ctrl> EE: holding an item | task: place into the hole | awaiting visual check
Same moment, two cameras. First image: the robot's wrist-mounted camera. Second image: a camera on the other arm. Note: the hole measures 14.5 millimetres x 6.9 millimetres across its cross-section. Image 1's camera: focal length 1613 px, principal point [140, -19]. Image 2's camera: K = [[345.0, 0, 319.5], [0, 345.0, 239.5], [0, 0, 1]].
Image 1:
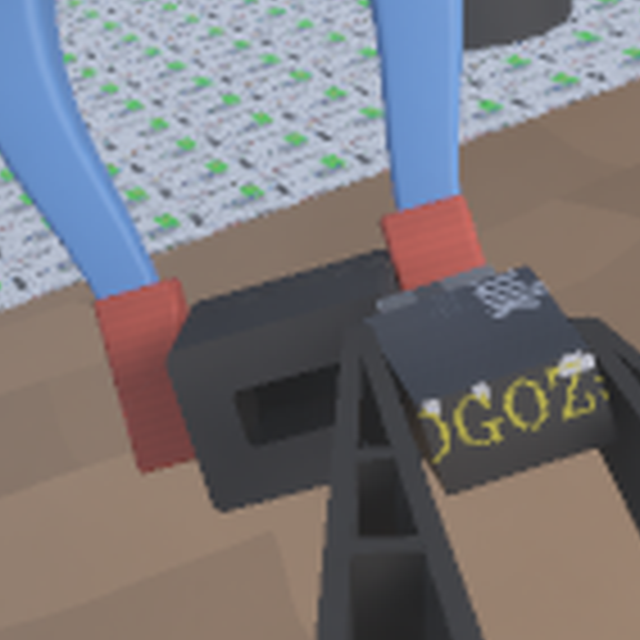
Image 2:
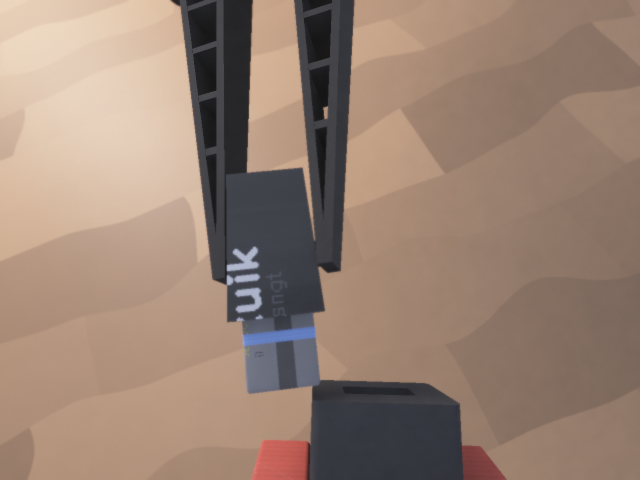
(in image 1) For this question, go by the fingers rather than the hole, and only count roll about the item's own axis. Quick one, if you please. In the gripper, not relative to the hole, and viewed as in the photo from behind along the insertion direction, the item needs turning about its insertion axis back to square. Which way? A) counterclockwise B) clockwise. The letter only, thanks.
B
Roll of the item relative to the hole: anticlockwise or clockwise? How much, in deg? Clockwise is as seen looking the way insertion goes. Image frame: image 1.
0 degrees
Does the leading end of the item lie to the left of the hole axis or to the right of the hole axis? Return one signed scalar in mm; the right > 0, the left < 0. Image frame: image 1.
+15
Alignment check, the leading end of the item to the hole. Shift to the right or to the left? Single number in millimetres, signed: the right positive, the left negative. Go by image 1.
-15
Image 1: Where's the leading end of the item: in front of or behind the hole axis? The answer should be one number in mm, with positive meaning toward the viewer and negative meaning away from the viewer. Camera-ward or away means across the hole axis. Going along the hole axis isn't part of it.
+14
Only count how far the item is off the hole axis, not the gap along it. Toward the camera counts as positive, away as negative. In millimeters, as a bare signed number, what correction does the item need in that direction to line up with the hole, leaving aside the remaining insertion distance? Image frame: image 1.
-14
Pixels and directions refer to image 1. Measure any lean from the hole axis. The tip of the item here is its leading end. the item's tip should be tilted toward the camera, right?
yes
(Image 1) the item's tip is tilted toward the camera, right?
no
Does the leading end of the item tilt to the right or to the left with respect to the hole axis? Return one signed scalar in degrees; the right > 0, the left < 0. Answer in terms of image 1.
-8
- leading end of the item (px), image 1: [440, 306]
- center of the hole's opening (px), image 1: [299, 404]
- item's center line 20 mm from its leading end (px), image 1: [471, 353]
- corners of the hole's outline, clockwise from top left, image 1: [231, 392], [350, 359], [369, 416], [250, 448]
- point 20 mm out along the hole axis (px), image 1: [286, 467]
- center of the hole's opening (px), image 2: [377, 390]
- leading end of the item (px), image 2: [284, 386]
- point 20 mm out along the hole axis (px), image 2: [377, 294]
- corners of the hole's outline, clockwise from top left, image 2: [341, 386], [407, 388], [416, 395], [344, 393]
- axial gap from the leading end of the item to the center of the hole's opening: 2 mm
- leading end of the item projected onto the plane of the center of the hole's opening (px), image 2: [284, 395]
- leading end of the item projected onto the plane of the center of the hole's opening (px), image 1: [439, 302]
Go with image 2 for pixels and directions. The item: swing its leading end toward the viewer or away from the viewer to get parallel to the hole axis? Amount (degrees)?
0 degrees
